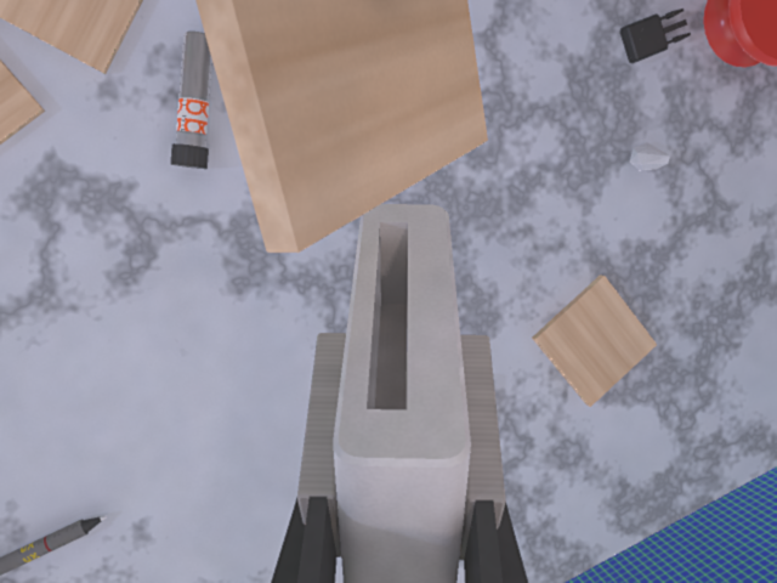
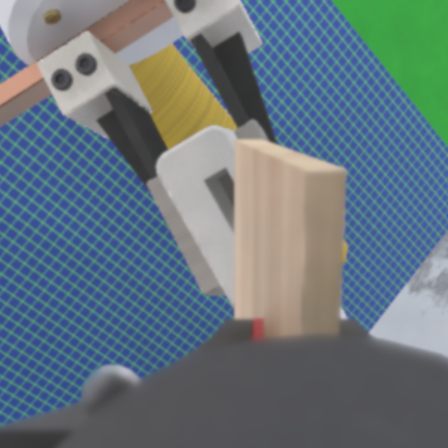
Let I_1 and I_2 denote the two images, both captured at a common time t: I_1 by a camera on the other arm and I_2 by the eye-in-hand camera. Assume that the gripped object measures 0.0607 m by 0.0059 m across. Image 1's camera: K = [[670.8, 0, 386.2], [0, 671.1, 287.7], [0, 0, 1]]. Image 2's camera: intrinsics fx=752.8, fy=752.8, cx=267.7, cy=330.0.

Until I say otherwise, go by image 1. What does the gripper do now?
Swing the gripped object's rear end 11.3° right and 13.3° towards the camera, pivoting on its leading end. Roll it 29.7° counterclockwise, as seen from its rear end. Move the gripped object 1 mm left and 5 mm away from the camera. Then guide it straight in.
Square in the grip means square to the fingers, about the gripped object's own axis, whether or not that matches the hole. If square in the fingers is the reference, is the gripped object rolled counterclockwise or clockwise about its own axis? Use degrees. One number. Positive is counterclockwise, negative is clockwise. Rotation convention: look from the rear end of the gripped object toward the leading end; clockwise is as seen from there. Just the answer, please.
-0.7
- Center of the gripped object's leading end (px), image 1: [397, 186]
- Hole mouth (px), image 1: [391, 298]
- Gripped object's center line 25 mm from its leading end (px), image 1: [367, 32]
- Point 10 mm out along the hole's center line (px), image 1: [391, 256]
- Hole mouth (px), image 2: [273, 278]
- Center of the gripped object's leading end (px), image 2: [247, 279]
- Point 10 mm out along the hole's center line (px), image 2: [270, 284]
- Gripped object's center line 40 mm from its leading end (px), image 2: [288, 334]
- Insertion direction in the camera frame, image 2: [0.08, -0.22, 0.97]
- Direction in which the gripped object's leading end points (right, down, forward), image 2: [-0.20, -0.30, 0.93]
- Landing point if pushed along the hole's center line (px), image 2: [259, 263]
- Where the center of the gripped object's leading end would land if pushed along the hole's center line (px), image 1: [396, 314]
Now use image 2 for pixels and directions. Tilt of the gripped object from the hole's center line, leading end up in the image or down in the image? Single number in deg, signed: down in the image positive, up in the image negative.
-5.5
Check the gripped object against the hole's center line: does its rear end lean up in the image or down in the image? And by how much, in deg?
Down, 5.5°
